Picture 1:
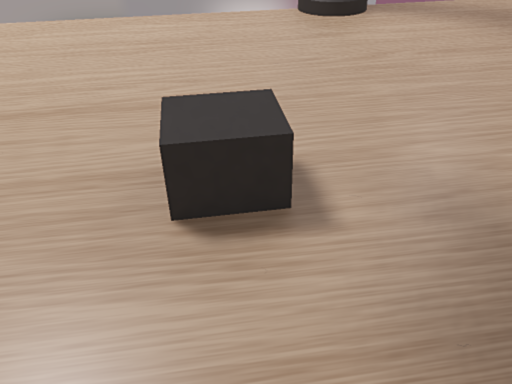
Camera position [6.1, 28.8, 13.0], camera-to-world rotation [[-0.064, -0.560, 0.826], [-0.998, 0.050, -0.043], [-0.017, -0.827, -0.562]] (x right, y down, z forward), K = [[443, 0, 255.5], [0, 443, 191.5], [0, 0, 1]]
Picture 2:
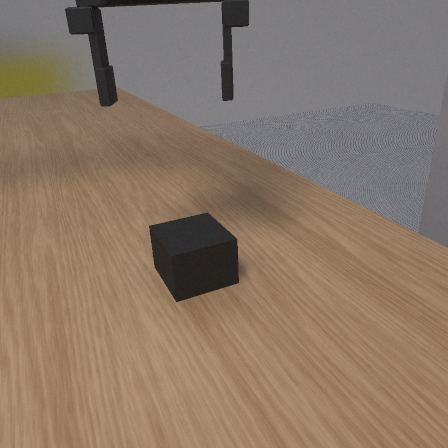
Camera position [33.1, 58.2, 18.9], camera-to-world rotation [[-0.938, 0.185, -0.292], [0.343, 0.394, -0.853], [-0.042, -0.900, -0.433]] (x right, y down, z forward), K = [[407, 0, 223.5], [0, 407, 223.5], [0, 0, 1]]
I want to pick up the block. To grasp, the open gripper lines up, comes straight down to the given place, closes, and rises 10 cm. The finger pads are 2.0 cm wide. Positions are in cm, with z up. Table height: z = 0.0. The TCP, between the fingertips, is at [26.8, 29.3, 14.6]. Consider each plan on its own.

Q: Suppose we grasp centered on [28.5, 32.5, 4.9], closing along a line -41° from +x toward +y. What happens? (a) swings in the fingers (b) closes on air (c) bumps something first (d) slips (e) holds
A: b

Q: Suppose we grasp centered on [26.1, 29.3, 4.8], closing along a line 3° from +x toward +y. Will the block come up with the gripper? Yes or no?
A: No

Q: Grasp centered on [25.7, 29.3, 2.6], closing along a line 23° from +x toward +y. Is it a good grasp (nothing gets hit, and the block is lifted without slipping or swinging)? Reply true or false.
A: true

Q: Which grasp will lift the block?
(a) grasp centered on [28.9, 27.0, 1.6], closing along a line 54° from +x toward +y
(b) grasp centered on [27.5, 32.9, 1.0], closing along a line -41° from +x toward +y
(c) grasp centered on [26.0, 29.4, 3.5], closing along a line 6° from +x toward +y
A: (c)

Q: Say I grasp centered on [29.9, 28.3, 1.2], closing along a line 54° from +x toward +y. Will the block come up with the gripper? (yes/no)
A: no

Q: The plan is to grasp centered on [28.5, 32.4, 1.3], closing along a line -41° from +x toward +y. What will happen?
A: A finger catches its edge, and pushes it aside.
